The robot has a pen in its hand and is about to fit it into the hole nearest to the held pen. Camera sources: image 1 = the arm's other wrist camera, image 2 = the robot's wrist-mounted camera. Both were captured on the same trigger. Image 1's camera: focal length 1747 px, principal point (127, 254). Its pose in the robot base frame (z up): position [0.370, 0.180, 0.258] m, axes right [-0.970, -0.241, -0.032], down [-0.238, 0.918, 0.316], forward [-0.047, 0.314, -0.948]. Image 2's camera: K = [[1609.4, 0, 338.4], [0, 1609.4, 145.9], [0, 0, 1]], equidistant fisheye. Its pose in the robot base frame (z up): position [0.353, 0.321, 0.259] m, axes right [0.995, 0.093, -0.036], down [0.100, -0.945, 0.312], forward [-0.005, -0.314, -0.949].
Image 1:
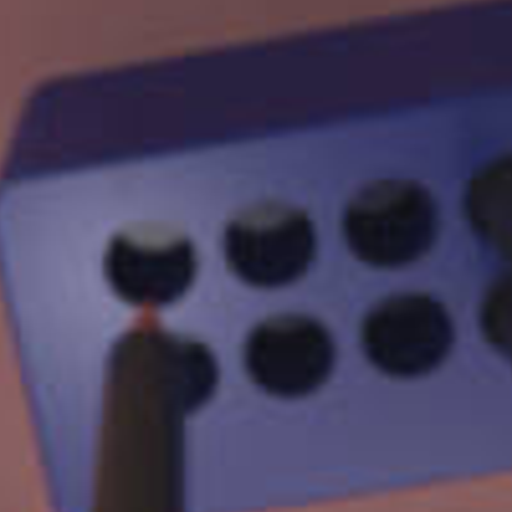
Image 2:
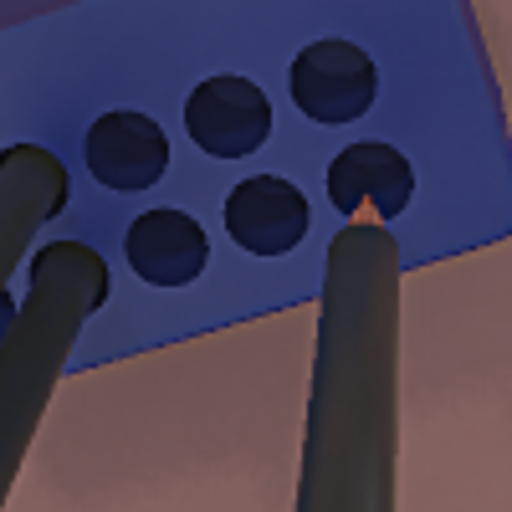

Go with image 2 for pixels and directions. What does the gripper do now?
Move the pen 1 mm away from the viewer. Then push it straight in.
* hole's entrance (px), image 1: (150, 264)
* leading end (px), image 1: (148, 302)
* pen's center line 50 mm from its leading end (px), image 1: (139, 491)
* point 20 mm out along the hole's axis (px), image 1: (147, 321)
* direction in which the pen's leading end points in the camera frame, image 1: [0.03, -0.32, 0.95]
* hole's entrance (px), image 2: (370, 182)
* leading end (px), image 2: (367, 200)
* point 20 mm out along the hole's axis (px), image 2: (367, 236)
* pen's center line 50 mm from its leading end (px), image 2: (355, 369)
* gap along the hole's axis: 10 mm
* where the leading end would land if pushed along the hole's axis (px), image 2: (369, 174)
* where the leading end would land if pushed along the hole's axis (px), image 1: (150, 274)
